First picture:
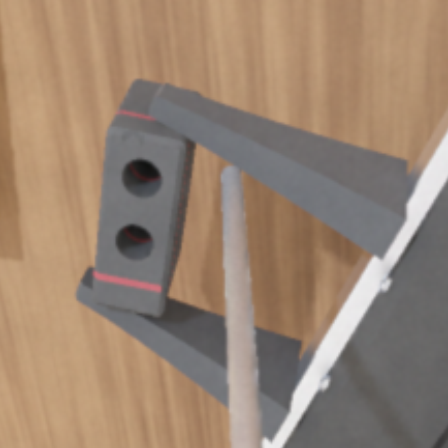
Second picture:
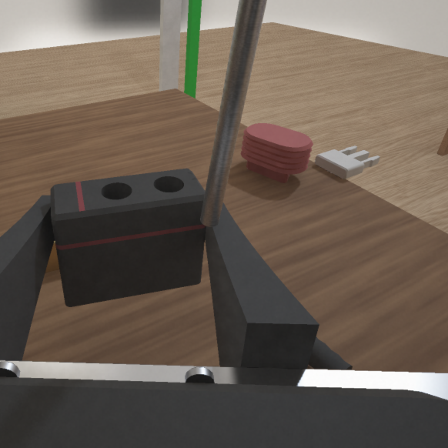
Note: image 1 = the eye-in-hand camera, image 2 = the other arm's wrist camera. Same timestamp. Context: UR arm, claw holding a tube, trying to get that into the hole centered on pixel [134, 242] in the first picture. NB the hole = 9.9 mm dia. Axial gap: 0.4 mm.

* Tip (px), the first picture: [231, 176]
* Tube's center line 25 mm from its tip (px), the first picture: [234, 218]
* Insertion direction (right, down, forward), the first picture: [0.05, -0.62, 0.78]
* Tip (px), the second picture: [209, 220]
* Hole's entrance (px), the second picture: [116, 190]
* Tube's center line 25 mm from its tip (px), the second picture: [224, 144]
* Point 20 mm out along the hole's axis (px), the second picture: [113, 133]
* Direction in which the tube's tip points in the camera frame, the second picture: [-0.04, 0.81, 0.59]
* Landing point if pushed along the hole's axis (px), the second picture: [209, 221]
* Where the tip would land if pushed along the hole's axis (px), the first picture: [231, 175]
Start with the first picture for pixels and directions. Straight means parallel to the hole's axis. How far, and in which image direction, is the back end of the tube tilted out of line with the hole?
6° to the right
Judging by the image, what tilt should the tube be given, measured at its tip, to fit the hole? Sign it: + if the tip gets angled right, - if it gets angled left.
6°
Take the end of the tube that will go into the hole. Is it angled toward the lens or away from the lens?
Away from the lens
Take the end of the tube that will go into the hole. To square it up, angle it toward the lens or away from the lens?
Toward the lens
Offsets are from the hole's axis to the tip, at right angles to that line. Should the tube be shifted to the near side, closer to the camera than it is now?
No
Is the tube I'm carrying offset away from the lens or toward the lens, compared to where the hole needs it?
It's offset toward the lens.
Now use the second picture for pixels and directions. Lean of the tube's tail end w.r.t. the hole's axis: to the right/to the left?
Right
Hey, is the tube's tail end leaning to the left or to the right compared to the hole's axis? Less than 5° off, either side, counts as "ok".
ok
